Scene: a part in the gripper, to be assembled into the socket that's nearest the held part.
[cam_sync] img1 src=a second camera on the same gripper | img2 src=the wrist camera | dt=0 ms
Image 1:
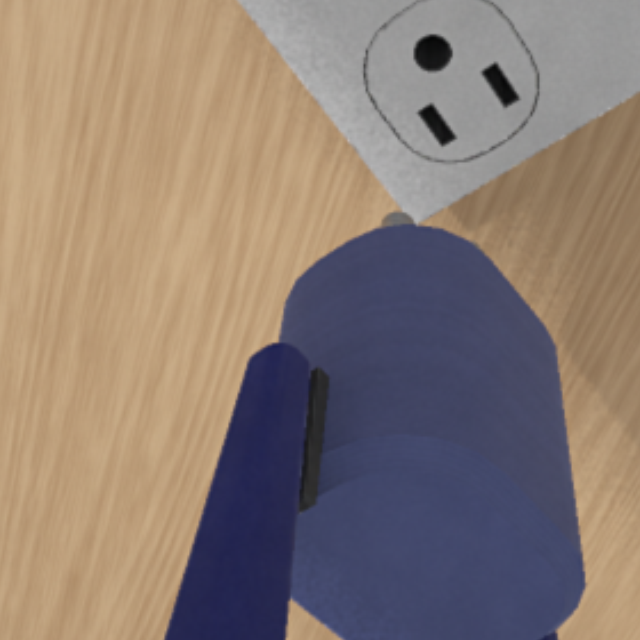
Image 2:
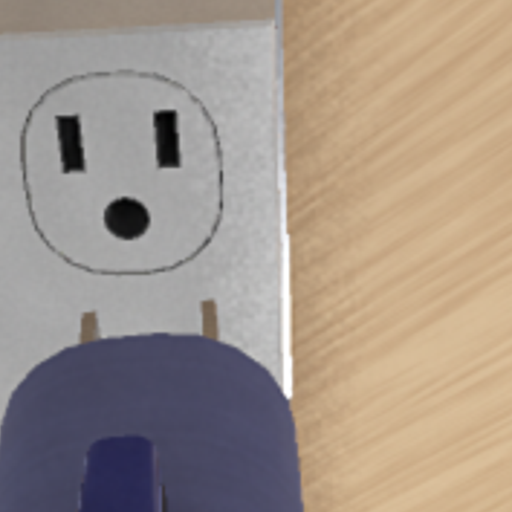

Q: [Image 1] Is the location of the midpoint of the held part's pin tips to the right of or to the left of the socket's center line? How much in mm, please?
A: 6.3 mm left
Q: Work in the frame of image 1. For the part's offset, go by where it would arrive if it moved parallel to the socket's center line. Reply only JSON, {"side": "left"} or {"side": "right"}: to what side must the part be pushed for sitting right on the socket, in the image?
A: {"side": "right"}
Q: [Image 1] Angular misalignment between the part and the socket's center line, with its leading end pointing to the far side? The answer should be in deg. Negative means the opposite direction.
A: -1
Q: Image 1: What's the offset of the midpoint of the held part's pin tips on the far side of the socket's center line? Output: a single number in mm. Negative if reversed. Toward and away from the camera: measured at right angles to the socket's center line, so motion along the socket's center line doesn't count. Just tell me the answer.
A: 3.3
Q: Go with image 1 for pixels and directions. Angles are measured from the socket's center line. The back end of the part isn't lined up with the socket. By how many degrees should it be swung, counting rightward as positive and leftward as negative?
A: +2°
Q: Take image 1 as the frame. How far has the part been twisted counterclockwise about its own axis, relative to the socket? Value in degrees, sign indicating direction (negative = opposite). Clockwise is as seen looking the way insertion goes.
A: 3
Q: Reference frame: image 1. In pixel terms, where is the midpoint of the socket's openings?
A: (452, 81)
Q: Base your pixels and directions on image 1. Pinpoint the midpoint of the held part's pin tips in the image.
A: (423, 254)
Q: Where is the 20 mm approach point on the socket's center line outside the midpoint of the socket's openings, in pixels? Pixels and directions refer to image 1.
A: (458, 138)
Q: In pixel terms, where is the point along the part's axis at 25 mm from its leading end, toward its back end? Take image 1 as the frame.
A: (422, 368)
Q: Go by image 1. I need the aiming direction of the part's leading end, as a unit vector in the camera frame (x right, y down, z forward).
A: [0.00, -0.67, 0.74]
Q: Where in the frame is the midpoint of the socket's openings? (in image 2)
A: (122, 178)
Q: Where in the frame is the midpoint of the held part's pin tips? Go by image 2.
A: (158, 369)
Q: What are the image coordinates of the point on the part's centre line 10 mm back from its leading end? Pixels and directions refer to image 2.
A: (157, 423)
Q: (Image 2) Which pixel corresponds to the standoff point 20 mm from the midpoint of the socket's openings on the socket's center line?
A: (111, 252)
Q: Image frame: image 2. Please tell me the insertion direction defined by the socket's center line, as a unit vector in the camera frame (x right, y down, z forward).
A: [0.04, -0.67, 0.74]
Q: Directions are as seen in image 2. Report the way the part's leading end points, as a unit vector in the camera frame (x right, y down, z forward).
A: [0.00, -0.67, 0.74]
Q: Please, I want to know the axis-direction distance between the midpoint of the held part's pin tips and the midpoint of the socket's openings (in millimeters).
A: 46.5
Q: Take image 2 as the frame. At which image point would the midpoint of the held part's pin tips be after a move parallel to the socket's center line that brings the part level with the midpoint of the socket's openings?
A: (176, 177)
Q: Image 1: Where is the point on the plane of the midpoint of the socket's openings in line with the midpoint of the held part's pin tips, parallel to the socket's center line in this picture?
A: (415, 103)
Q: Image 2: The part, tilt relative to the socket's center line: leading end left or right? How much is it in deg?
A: 2° left
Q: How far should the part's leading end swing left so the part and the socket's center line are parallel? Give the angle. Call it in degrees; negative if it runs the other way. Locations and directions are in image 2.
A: -2
